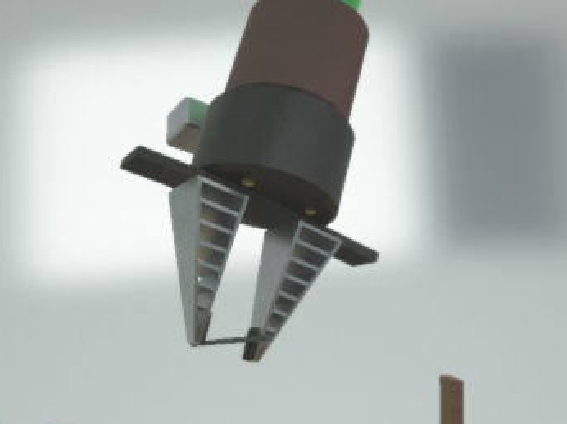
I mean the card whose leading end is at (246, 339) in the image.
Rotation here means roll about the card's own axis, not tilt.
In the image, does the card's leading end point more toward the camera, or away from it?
Toward
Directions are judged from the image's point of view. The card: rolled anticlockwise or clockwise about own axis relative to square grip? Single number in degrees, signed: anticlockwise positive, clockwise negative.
+20
